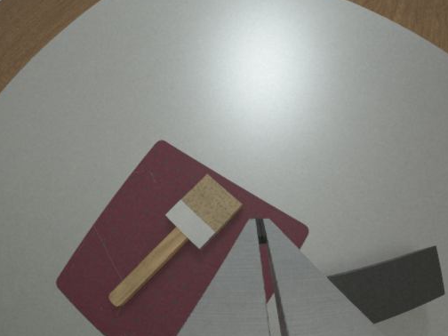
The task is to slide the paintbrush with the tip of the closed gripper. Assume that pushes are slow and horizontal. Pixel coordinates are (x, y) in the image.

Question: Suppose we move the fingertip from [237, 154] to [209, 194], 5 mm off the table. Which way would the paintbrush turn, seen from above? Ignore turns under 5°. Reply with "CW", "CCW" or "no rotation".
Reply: no rotation
